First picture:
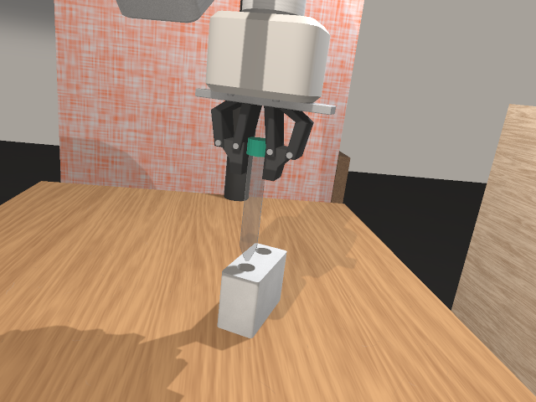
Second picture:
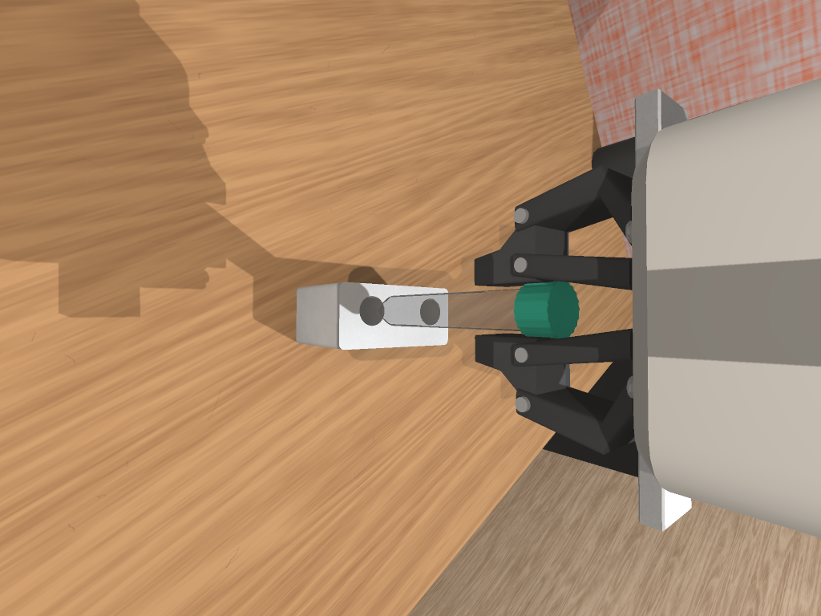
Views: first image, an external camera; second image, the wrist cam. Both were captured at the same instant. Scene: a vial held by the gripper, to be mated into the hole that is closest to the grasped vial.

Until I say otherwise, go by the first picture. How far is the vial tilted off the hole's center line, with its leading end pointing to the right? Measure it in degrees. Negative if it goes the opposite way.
0
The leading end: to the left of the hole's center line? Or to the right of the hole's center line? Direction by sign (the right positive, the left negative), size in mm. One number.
0.0
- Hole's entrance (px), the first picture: (246, 267)
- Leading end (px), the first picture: (246, 260)
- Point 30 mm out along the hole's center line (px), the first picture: (249, 234)
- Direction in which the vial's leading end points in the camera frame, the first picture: [-0.11, 0.95, 0.29]
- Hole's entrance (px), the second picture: (372, 310)
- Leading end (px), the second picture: (379, 310)
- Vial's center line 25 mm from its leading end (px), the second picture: (409, 310)
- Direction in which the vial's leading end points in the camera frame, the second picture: [-0.62, 0.01, 0.78]
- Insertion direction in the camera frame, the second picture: [-0.62, 0.01, 0.78]
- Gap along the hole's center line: 6.3 mm
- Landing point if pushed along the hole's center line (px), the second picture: (372, 310)
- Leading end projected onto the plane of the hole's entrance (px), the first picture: (246, 267)
